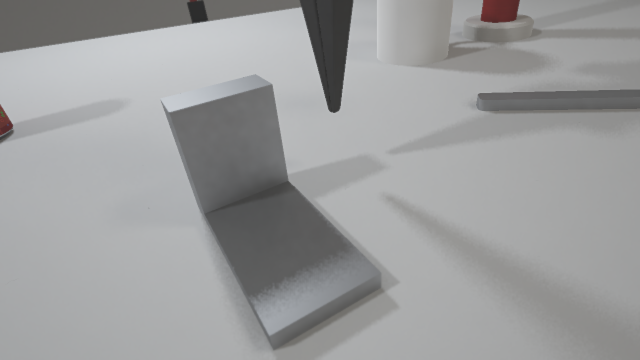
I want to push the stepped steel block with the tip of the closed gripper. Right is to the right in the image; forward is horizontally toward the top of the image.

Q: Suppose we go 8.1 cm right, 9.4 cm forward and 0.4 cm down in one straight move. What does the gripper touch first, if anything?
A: Nothing
